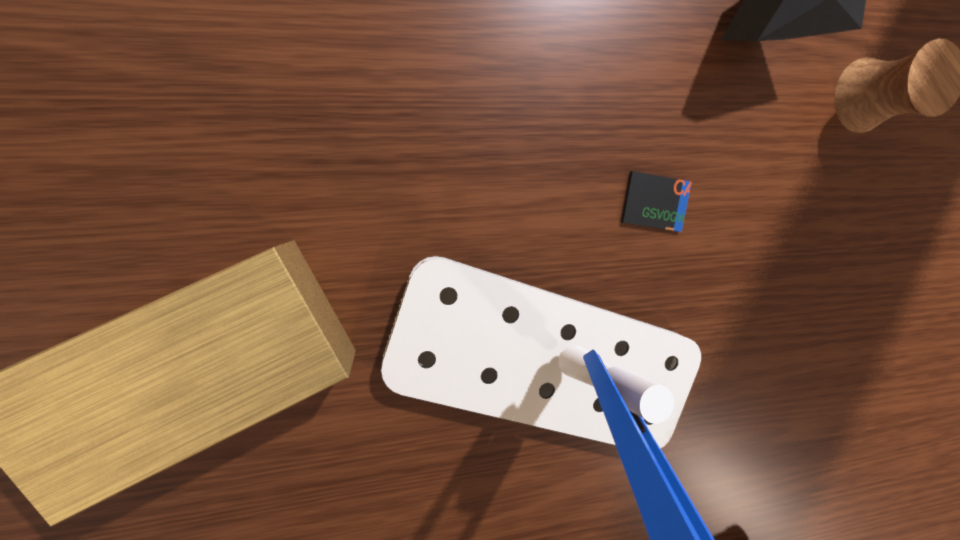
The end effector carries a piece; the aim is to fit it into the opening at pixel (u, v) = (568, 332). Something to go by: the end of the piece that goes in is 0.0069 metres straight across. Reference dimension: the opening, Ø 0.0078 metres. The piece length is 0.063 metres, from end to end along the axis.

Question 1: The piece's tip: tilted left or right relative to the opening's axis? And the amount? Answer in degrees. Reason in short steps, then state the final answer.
Tip at (565, 357)
50 mm back along its center line: (631, 390)
If it were straight, that would be at (627, 411)
The difference has a component of 3.2 px right
At about 2.79 px/mm, that's 3.2 / 2.79 = 1.1 mm
Its rear end leans asin(1.1 / 50) = 1° that way, so its tip points left
Answer: left, 1°
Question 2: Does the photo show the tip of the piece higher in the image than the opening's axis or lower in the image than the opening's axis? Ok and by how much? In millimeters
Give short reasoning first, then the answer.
Tip at (565, 357), opening at (568, 332)
Gap along the axis ≈ 4.6 mm
Pushed straight in, it lands at (561, 353)
Its miss has a component of 21.0 px down in the image
Scale that way ≈ 2.12 px/mm
Offset = 21.0 / 2.12 = 9.9 mm
Answer: lower, 9.9 mm
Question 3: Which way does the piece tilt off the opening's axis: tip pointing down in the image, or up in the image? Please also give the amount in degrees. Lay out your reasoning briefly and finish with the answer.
Tip at (565, 357)
50 mm back along its center line: (631, 390)
If it were straight, that would be at (627, 411)
The difference has a component of 19.5 px up in the image
At about 2.88 px/mm, that's 19.5 / 2.88 = 6.8 mm
Its rear end leans asin(6.8 / 50) = 8° that way, so its tip points down in the image
Answer: down, 8°
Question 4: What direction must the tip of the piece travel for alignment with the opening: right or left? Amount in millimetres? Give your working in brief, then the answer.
Tip at (565, 357), opening at (568, 332)
Gap along the axis ≈ 4.6 mm
Pushed straight in, it lands at (561, 353)
Its miss has a component of 6.0 px left
Scale that way ≈ 2.07 px/mm
Offset = 6.0 / 2.07 = 2.9 mm
Answer: right, 2.9 mm
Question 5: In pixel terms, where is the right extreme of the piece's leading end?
(572, 356)
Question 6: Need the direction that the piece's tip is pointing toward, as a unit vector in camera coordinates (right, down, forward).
[-0.22, -0.01, 0.97]
